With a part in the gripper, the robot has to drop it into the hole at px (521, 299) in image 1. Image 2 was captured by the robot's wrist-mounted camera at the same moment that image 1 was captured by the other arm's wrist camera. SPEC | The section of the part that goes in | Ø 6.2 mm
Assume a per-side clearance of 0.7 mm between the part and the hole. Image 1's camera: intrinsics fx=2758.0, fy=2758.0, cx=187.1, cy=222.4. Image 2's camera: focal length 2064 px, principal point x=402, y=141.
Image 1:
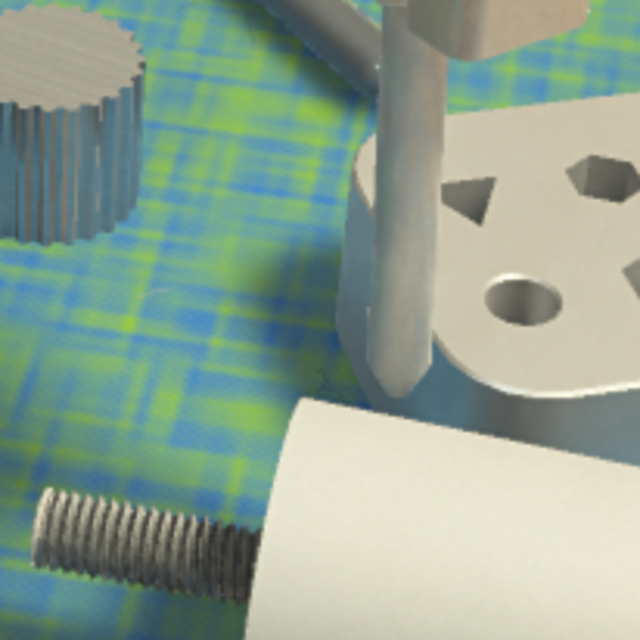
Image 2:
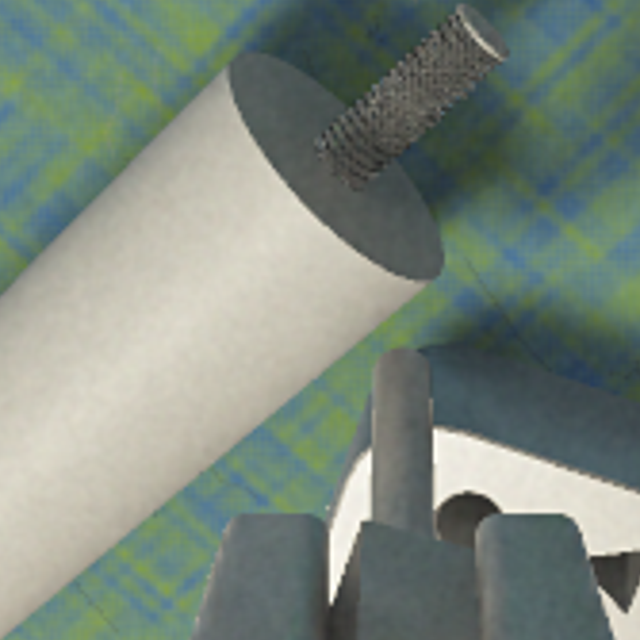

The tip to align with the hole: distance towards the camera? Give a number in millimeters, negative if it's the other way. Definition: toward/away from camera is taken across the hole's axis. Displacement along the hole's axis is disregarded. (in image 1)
-20
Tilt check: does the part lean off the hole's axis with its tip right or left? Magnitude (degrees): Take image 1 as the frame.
right, 4 deg
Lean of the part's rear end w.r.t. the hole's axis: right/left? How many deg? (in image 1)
left, 4 deg
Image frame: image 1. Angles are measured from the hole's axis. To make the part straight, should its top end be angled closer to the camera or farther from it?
It should be angled closer to the camera.
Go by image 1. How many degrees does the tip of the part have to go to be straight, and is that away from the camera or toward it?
5°, away from the camera
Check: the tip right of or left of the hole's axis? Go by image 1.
left
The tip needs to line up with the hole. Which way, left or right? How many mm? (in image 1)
right, 11 mm
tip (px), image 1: x=397, y=391
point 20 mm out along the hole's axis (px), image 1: x=546, y=142
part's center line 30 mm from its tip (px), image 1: x=410, y=125
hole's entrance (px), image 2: x=469, y=524
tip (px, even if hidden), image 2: x=402, y=358
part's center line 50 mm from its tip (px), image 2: x=402, y=611
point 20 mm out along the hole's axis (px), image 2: x=456, y=620
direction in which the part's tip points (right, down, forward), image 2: [0.00, -0.34, 0.94]
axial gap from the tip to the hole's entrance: 2 mm
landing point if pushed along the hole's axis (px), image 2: x=404, y=348
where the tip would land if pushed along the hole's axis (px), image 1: x=395, y=410
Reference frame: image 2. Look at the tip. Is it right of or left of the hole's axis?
left
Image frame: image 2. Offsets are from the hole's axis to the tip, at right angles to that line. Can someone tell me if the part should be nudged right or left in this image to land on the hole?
It should be nudged right.
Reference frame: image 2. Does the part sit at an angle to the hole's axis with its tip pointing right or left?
left
